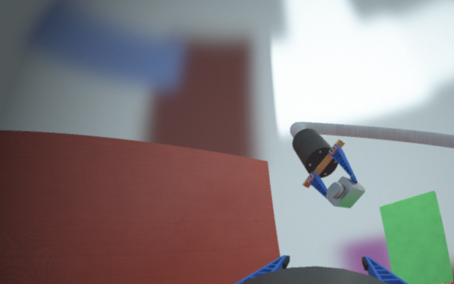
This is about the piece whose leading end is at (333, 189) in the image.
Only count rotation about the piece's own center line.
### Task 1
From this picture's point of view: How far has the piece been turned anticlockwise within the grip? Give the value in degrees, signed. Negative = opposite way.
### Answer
0.0
